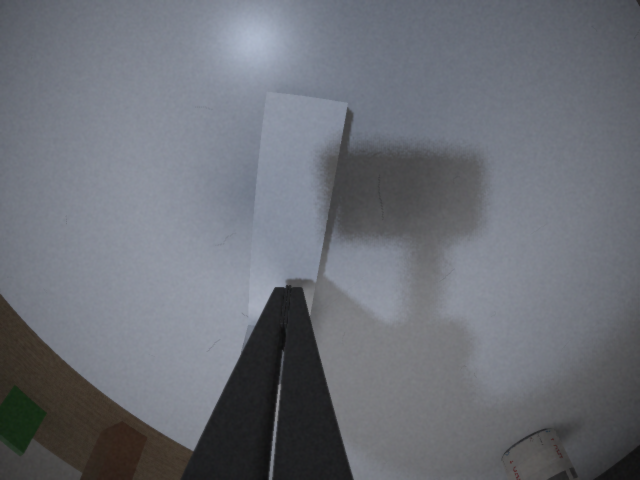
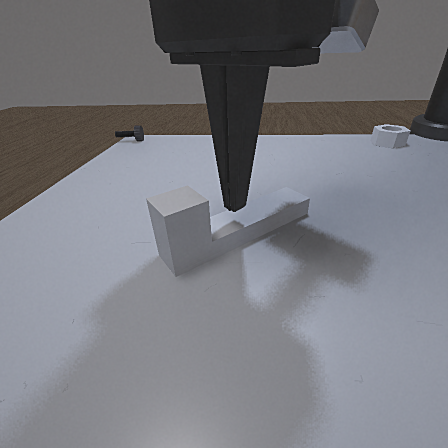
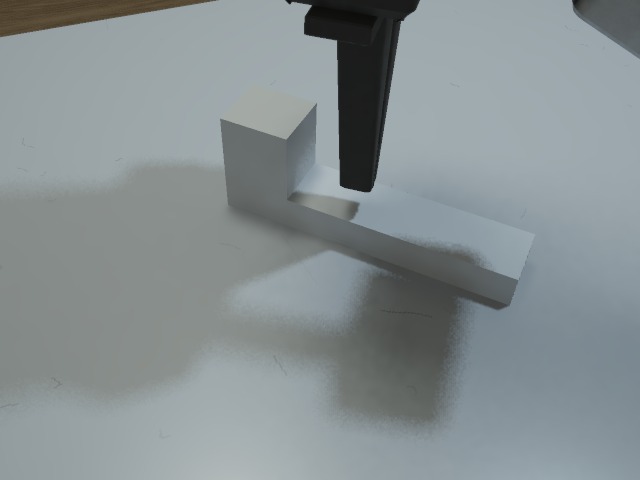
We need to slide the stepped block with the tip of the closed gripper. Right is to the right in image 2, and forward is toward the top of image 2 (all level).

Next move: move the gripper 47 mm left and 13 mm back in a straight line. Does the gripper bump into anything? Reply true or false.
true
